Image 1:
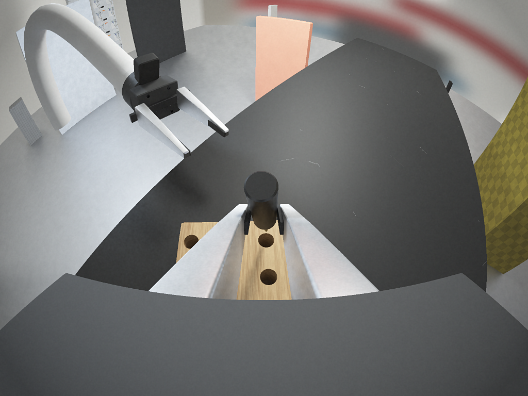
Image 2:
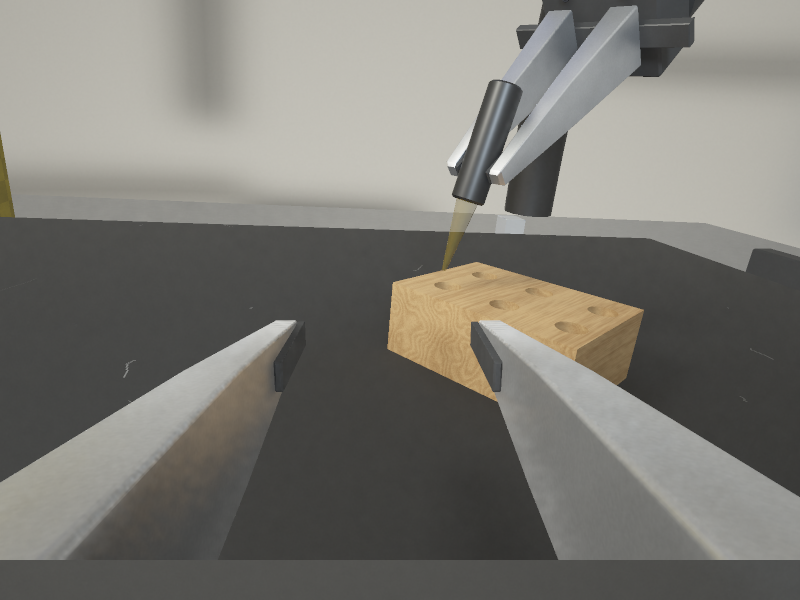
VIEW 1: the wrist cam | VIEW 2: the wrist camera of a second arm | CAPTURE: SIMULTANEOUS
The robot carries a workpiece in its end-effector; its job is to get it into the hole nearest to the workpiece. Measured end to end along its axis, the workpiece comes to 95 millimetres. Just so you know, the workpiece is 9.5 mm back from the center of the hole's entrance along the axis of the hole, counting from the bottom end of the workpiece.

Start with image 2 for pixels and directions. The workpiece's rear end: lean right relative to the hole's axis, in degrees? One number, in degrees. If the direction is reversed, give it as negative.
+11.9
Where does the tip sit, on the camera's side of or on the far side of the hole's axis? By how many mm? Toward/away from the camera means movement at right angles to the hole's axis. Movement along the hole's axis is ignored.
4.1 mm to the camera's side
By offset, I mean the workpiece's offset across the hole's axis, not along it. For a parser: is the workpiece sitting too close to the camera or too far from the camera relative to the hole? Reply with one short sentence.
It is too close to the camera.
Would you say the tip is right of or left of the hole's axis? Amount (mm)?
3.1 mm left
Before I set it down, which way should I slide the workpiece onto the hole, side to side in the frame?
Right
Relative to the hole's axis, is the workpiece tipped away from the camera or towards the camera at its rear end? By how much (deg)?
9.3° away
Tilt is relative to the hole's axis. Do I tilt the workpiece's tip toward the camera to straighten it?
No.
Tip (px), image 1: (266, 230)
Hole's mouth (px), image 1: (266, 240)
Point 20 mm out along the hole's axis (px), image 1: (266, 230)
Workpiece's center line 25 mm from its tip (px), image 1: (265, 223)
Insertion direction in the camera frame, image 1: [-0.02, 0.59, 0.80]
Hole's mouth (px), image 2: (447, 286)
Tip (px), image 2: (443, 270)
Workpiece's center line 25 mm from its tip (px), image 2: (459, 224)
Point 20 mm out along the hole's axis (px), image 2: (452, 249)
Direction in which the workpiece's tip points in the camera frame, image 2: [-0.30, 0.93, 0.21]
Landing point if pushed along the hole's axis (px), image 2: (441, 287)
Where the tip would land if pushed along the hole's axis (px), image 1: (265, 235)
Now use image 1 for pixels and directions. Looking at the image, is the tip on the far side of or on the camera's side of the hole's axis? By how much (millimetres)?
5.1 mm to the far side
